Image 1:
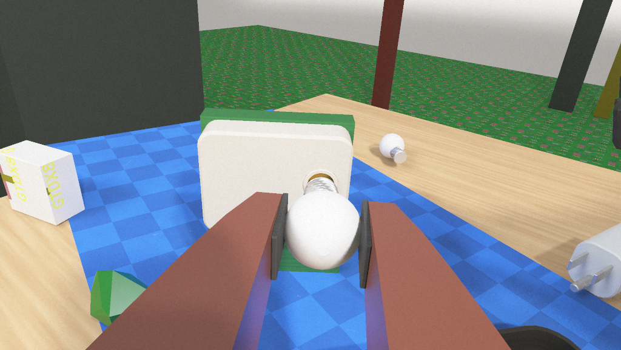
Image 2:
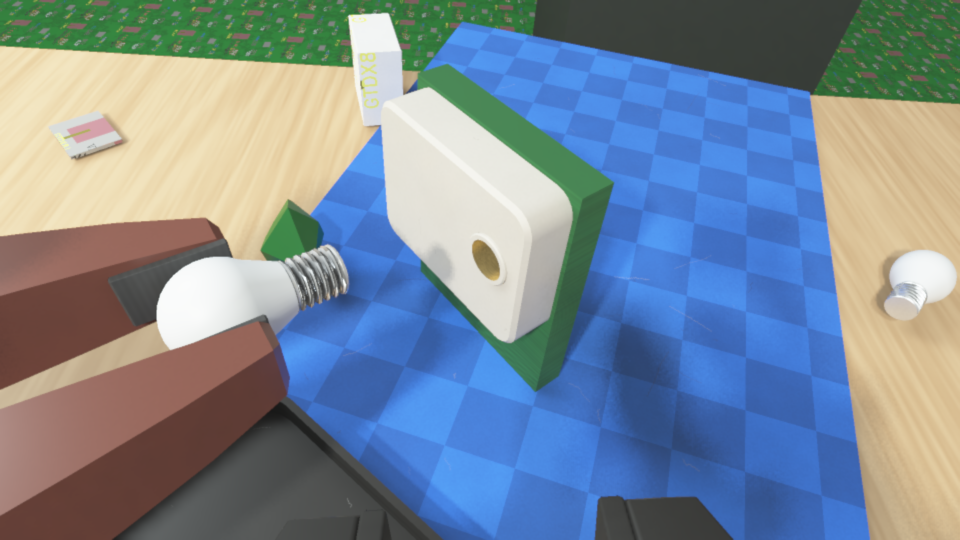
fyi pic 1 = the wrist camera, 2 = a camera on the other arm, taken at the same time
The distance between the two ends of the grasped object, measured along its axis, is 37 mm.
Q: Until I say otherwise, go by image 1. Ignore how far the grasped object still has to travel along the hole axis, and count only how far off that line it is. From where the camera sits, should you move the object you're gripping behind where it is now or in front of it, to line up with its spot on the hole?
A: Behind
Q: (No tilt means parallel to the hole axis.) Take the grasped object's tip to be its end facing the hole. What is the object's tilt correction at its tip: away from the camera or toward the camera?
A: The tip needs 5.2° toward the camera.
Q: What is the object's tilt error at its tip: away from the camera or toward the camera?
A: The tip is off by 5.2° away from the camera.
